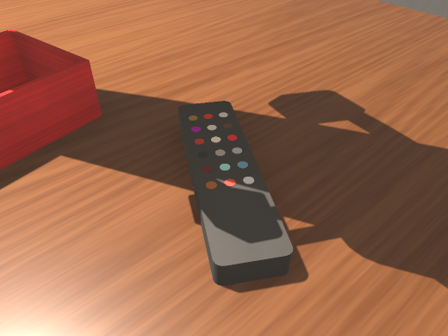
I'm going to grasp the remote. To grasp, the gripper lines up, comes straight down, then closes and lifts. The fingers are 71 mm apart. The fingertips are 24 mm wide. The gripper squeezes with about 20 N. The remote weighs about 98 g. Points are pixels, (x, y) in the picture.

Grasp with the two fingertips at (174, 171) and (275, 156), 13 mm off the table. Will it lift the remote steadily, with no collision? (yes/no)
yes
